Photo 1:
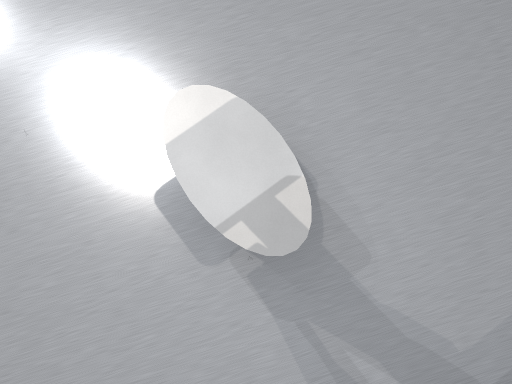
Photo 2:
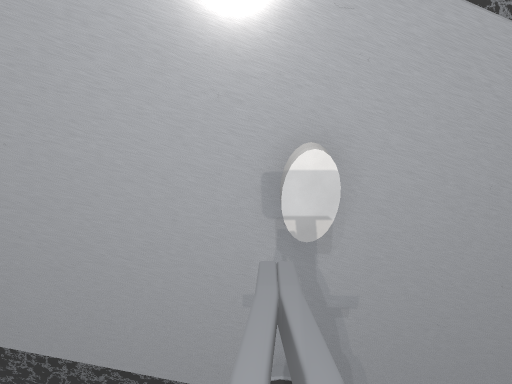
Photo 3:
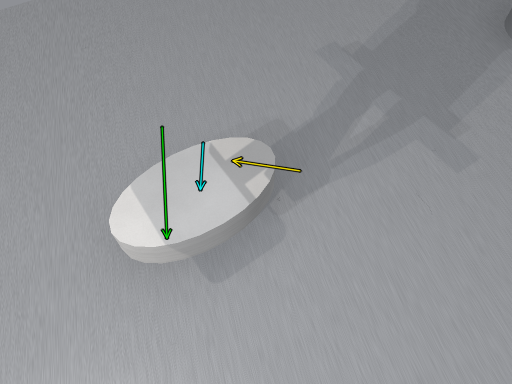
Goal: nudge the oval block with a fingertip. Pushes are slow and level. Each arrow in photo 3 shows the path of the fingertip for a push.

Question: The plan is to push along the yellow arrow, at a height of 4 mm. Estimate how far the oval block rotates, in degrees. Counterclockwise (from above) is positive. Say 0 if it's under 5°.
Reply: 26
